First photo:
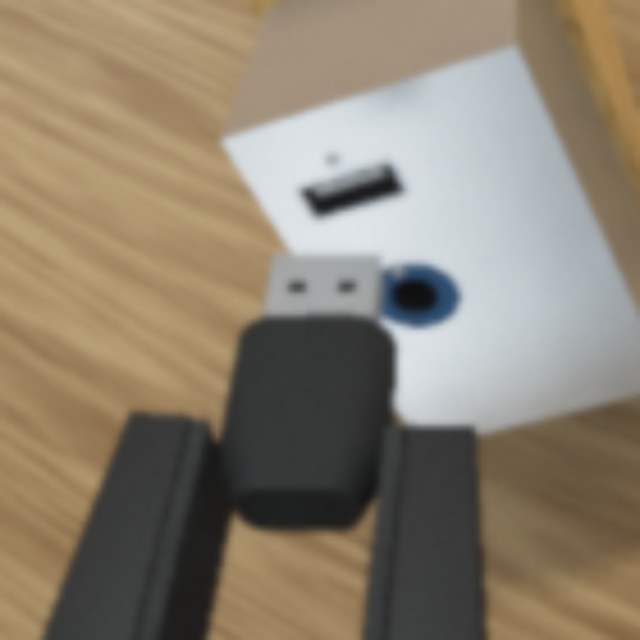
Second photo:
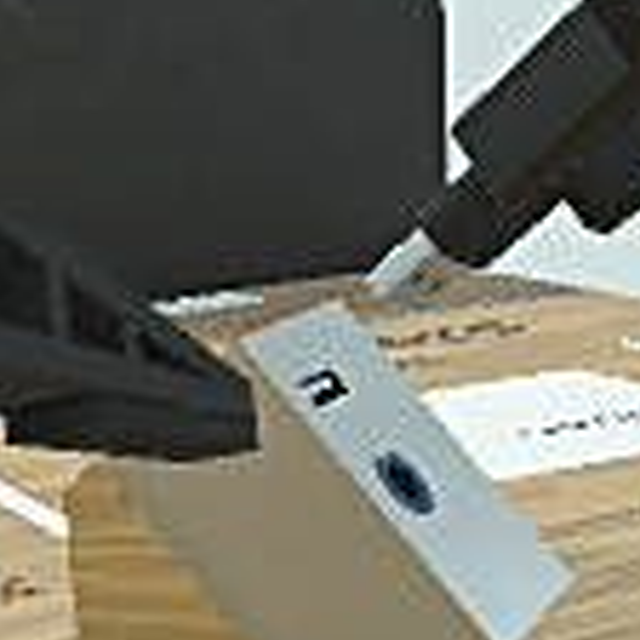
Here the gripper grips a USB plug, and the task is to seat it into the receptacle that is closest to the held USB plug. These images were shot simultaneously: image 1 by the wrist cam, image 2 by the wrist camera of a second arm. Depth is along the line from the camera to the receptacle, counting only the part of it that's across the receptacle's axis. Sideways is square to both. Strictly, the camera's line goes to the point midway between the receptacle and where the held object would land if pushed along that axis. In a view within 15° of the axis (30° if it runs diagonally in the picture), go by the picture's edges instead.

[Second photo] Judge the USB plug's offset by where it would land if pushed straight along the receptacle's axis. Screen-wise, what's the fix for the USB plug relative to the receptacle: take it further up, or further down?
Take it further down on the screen.
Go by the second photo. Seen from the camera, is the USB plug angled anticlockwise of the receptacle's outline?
No
